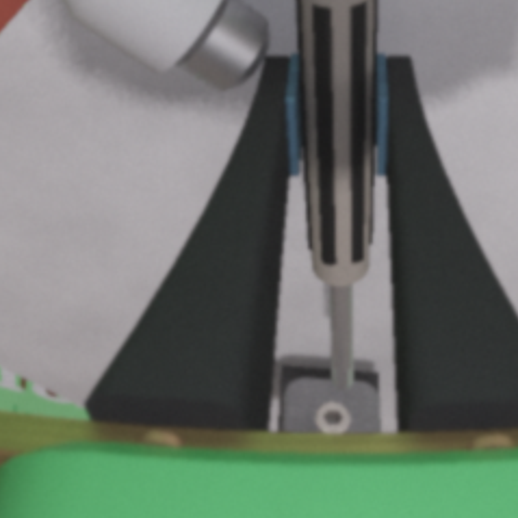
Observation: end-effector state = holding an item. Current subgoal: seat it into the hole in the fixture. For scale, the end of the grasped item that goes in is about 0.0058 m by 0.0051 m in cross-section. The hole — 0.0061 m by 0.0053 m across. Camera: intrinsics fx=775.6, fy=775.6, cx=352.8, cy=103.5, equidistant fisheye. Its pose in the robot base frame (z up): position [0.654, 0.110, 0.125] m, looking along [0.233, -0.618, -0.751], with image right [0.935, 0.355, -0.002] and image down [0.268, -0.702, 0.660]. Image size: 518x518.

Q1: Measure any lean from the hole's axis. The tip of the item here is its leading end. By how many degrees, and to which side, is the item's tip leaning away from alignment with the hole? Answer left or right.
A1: 9 degrees, right
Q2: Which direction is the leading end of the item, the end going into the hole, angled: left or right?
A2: right
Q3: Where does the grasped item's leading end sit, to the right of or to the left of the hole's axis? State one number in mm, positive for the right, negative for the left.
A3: 0
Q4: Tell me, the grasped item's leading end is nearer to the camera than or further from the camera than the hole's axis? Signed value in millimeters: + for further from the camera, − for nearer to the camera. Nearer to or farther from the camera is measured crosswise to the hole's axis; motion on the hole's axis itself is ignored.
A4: -1
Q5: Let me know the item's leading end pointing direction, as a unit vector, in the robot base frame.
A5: [0.35, -0.93, 0.11]
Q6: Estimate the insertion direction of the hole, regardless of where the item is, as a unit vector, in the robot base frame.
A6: [0.22, -0.98, 0.00]
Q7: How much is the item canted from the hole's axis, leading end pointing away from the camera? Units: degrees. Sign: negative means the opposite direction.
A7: -4
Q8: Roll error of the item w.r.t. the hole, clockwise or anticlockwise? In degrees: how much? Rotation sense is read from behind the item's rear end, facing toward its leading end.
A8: Unclear from this view: probably between 13° clockwise and 17° anticlockwise. A closer look or another angle would help.
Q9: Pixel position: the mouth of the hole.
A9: (333, 417)
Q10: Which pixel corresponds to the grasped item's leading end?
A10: (342, 383)
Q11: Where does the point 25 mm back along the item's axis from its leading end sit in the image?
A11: (341, 327)
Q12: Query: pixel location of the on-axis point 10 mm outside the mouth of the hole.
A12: (337, 402)
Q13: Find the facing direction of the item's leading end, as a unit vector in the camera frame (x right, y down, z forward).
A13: [0.00, 0.82, 0.58]
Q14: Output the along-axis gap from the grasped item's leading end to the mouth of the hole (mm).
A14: 24
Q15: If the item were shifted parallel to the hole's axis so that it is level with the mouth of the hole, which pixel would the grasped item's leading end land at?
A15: (332, 419)
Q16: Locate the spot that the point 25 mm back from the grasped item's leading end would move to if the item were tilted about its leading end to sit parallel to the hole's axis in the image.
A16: (355, 336)
